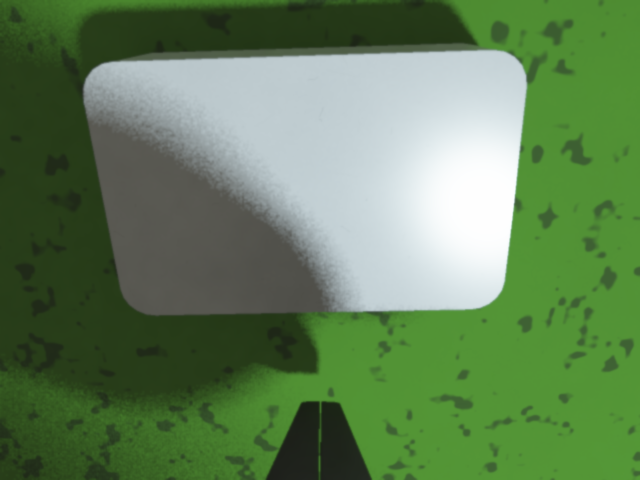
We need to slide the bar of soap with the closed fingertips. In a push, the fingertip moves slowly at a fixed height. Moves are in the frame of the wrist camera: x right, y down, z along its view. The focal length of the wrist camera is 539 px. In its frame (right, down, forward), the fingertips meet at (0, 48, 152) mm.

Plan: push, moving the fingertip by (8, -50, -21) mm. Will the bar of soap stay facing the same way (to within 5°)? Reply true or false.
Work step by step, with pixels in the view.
The push goes from (320, 410) to (351, 232).
In the view, it goes mostly up.
The center of mass is at (309, 179). Projected to the push's height, it's at (308, 183).
The push's line passes right of the center of mass.
Pushing up, right of the center of mass, turns it counterclockwise.
Answer: false

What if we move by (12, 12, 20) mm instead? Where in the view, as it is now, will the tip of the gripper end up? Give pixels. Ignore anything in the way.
(356, 427)

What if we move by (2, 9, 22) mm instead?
(326, 417)
